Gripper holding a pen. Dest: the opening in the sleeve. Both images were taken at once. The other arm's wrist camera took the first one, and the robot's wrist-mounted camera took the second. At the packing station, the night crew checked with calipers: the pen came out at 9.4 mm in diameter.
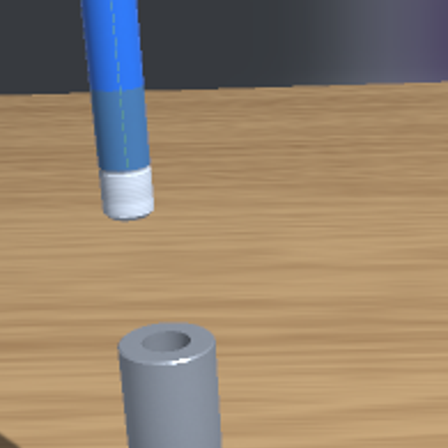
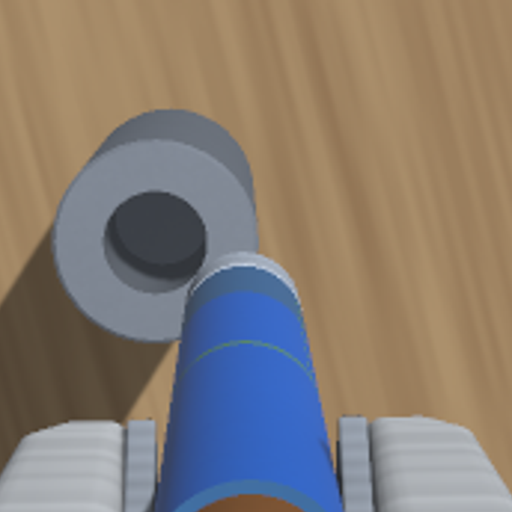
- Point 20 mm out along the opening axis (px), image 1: [158, 248]
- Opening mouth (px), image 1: [166, 341]
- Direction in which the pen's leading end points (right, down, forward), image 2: [-0.03, -0.11, 0.99]
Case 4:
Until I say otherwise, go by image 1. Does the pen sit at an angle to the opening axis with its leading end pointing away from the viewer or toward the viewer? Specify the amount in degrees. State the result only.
0°
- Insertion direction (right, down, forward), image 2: [-0.03, -0.11, 0.99]
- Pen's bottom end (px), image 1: [129, 214]
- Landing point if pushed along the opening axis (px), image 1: [142, 358]
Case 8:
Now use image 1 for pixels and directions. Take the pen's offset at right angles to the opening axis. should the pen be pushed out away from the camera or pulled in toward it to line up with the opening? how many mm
pushed out away from the camera, 6.8 mm
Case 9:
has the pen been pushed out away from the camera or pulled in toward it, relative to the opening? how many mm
pulled in toward the camera, 6.8 mm
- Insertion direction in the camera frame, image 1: [0.04, 0.89, 0.44]
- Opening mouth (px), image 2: [155, 242]
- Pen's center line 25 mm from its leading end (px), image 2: [244, 359]
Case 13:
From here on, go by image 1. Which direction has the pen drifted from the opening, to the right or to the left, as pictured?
It has drifted to the left.
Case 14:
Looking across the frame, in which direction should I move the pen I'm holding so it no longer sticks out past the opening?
To the right.
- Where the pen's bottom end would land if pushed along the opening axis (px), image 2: [241, 260]
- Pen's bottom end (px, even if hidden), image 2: [242, 306]
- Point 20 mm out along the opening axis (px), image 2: [147, 270]
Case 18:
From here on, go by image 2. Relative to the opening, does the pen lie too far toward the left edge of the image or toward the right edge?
It lies too far toward the right edge.
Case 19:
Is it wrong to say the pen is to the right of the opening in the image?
No
